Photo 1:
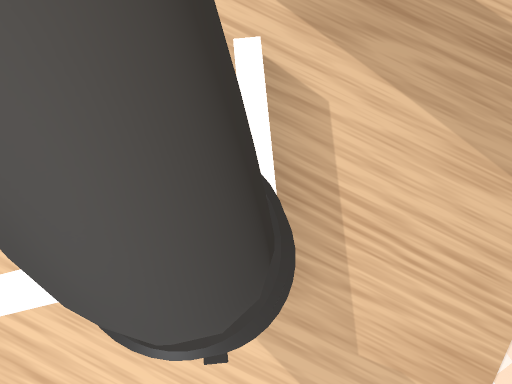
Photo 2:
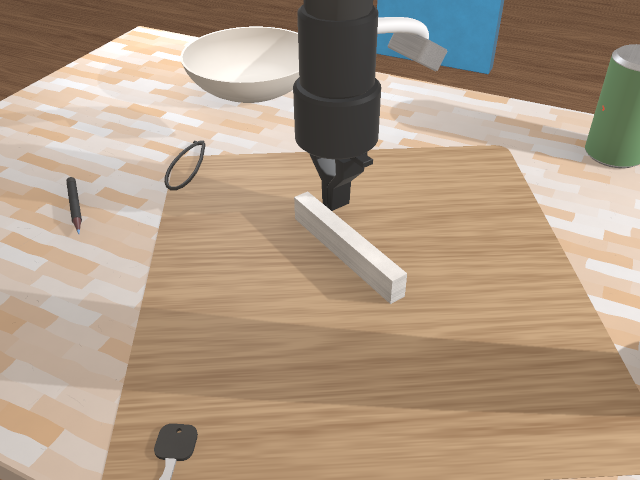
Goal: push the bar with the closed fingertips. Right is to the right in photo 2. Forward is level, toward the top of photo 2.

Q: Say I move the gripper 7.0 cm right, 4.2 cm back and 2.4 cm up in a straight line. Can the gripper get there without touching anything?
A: Yes.
